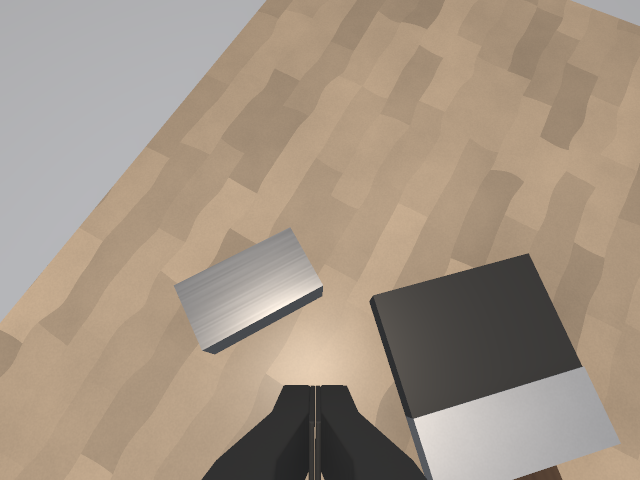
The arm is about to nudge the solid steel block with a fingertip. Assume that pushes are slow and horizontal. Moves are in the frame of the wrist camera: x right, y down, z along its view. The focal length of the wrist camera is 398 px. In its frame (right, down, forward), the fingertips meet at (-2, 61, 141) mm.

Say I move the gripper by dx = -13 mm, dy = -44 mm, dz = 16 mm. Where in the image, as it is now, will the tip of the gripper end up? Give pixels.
(282, 282)

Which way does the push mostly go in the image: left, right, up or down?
up

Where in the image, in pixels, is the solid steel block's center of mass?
(252, 291)

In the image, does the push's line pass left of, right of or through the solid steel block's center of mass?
Right of it

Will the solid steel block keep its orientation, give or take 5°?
No.
